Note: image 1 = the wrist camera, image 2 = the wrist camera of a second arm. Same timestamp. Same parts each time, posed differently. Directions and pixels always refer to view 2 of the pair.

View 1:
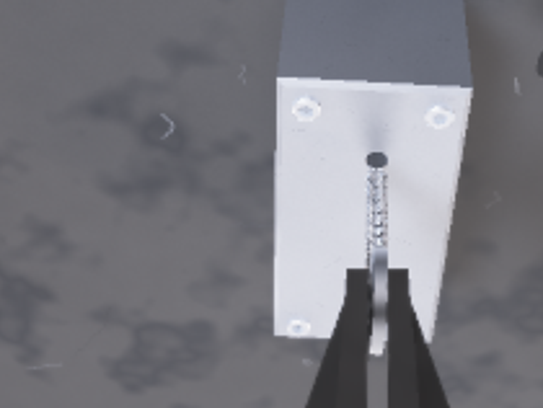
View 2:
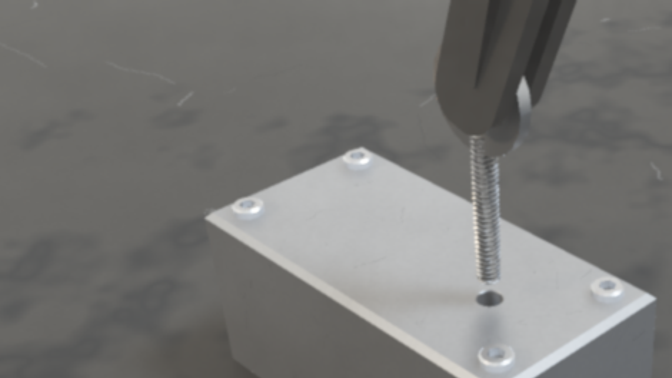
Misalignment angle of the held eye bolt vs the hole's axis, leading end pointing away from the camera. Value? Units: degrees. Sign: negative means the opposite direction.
0.0
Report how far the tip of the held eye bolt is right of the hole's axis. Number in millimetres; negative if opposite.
0.0
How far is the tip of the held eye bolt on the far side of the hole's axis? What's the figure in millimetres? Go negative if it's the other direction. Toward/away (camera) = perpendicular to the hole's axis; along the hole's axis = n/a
0.0
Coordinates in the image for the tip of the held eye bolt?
(489, 278)

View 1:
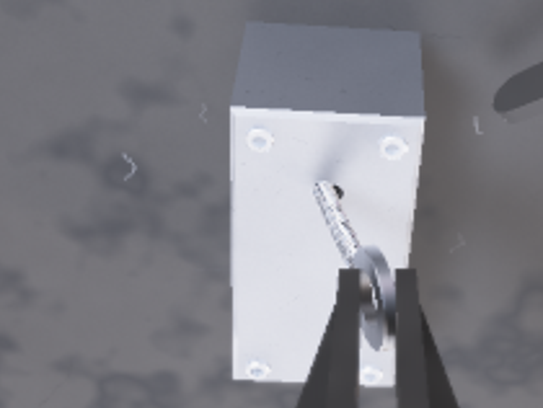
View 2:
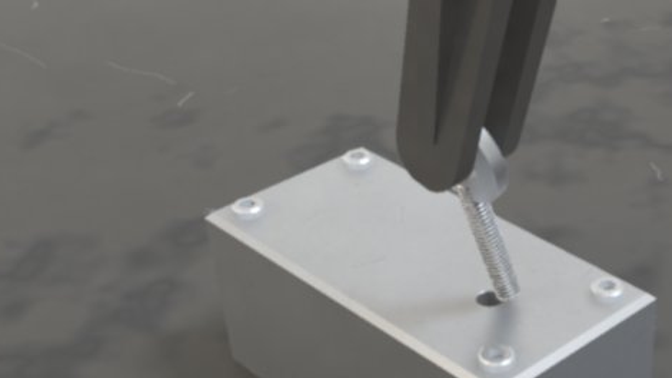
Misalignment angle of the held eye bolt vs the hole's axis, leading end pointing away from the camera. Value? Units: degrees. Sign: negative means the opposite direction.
14.2
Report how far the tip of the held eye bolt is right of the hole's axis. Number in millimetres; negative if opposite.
2.9
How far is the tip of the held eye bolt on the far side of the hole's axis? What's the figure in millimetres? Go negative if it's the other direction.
-0.2
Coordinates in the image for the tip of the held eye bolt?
(507, 292)
